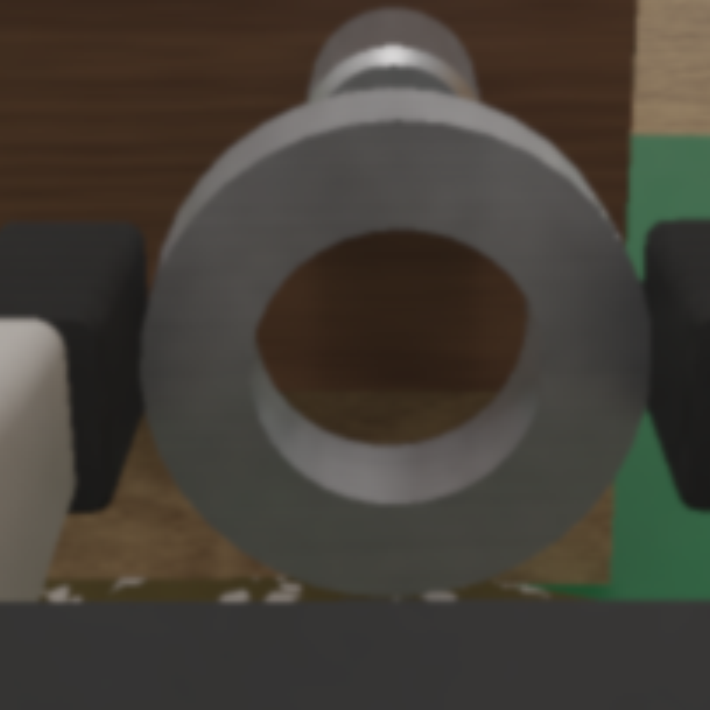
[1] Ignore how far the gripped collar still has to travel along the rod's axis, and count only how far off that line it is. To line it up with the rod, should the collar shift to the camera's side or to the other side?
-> the camera's side

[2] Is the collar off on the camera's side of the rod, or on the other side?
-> the other side

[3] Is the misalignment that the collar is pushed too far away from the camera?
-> Yes

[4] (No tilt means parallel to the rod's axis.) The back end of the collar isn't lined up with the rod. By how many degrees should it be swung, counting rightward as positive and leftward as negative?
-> -3°

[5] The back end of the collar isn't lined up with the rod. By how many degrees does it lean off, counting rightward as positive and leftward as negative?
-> +3°
